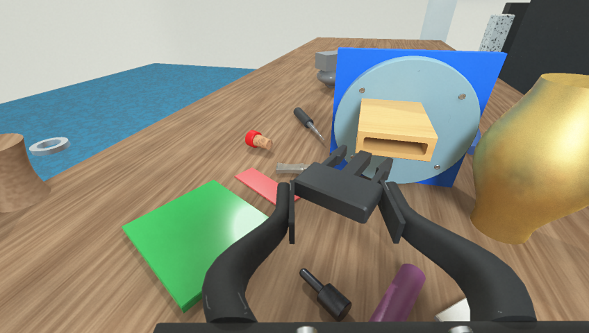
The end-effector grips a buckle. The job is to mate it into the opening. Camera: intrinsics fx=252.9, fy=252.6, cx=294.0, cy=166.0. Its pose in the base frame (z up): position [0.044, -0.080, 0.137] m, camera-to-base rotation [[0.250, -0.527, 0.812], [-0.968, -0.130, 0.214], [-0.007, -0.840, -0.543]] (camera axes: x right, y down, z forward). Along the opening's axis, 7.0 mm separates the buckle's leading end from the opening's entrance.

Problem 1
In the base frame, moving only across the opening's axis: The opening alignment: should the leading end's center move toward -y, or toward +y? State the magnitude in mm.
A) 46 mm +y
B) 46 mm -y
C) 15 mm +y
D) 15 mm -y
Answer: D

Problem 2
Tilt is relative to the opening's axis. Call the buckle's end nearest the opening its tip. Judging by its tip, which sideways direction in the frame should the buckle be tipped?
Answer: Left

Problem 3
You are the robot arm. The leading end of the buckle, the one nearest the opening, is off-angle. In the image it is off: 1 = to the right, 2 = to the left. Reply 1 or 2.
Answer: 1

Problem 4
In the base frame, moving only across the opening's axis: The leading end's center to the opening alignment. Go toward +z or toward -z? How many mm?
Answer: 5 mm +z

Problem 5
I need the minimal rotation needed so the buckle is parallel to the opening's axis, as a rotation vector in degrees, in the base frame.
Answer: [0, 0, 20]

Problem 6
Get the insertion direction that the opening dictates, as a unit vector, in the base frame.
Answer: [1.00, 0.00, 0.00]

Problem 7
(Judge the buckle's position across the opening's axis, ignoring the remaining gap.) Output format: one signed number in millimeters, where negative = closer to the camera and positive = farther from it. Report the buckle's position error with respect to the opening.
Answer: 2

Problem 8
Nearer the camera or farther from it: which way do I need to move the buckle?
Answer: Nearer the camera.

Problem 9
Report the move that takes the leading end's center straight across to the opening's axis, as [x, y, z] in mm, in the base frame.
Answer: [0.0, -14.7, 4.7]
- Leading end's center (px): (365, 156)
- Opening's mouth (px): (394, 146)
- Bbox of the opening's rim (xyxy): [362, 136, 428, 155]
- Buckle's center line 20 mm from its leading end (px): (351, 172)
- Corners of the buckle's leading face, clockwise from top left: (342, 144), (393, 158), (391, 169), (341, 154)
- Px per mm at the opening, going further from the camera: 1.6
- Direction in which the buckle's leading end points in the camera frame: [0.57, -0.45, 0.69]
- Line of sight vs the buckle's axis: 33 deg
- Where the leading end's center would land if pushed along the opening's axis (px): (365, 150)
